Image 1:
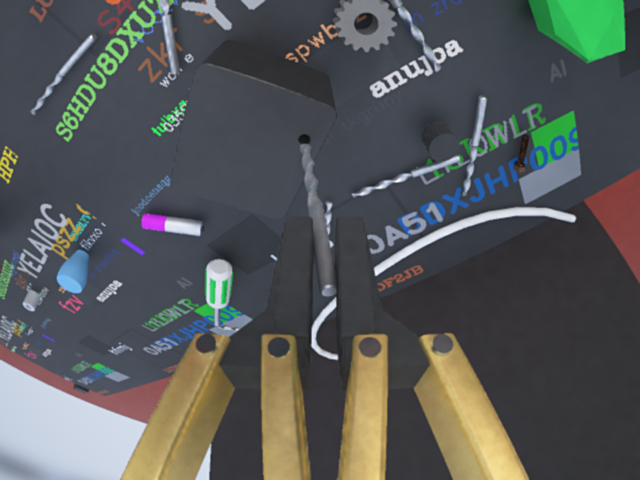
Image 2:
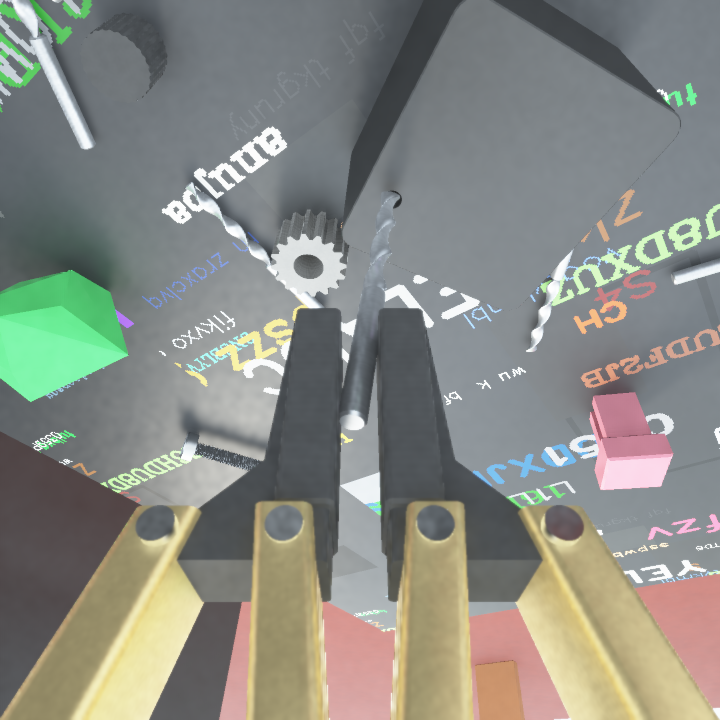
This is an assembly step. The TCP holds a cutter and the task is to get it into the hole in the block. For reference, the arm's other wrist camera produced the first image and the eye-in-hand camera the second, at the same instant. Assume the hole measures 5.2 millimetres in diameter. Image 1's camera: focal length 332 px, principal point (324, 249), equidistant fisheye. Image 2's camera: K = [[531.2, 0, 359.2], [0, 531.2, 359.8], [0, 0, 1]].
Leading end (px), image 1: (305, 146)
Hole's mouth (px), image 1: (304, 139)
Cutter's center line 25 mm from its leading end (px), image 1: (311, 181)
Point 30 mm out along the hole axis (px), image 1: (304, 181)
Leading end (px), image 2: (390, 195)
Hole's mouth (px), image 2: (391, 199)
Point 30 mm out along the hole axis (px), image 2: (391, 270)
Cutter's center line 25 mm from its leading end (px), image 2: (380, 251)
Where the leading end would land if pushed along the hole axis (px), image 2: (390, 191)
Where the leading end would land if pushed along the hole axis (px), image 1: (305, 144)
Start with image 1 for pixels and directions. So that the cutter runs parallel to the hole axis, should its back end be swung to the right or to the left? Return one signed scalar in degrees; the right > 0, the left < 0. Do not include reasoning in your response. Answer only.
-4
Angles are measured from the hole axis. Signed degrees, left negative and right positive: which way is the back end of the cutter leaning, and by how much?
+4°
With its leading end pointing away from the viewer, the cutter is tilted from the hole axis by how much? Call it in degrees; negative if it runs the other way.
-1
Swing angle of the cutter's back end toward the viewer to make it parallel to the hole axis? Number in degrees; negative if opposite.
+1
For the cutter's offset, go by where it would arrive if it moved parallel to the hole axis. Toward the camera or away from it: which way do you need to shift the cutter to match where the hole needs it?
Toward
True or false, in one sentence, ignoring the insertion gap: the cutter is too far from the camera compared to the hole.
True, it is too far from the camera.
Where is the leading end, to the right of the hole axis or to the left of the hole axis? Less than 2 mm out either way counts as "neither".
neither
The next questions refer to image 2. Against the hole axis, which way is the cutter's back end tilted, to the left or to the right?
Left
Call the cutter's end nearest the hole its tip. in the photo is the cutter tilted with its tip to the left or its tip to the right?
right
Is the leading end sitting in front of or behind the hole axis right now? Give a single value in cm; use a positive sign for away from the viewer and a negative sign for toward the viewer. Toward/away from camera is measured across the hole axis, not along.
-0.22
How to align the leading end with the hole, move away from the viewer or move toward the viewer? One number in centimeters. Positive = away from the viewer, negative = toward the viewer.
+0.22
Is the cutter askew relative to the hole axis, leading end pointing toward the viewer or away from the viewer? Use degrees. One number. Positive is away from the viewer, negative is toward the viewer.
+1
